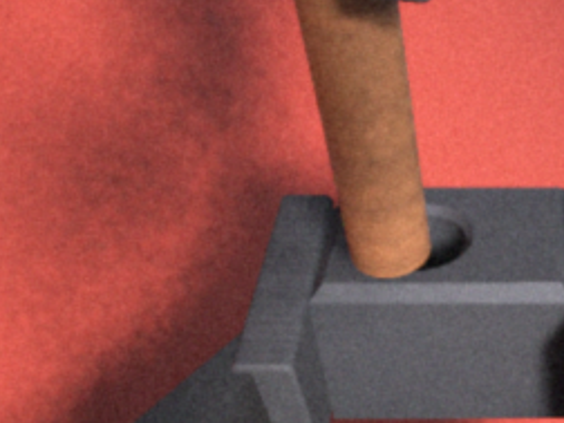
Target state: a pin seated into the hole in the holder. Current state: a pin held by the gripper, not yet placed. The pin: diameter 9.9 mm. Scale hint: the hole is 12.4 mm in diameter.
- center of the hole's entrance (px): (421, 236)
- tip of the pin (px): (390, 249)
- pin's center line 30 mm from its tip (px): (352, 34)
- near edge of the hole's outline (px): (425, 264)
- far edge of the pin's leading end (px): (388, 223)
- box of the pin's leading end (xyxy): [350, 222, 430, 277]
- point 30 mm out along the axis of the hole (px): (400, 37)
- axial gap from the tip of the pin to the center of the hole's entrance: 6.5 mm
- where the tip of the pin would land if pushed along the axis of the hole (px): (396, 287)

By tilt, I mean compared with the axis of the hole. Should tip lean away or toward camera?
toward

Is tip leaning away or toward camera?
away

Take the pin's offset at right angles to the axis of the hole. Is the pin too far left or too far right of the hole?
left

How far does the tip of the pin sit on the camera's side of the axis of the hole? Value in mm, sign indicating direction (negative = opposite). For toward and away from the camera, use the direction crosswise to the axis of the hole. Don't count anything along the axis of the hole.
10.0

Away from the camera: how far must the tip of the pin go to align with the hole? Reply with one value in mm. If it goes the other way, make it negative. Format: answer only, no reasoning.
10.0

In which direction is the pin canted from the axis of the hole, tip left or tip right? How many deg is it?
right, 2°

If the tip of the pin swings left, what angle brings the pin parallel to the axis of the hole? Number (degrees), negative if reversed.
2
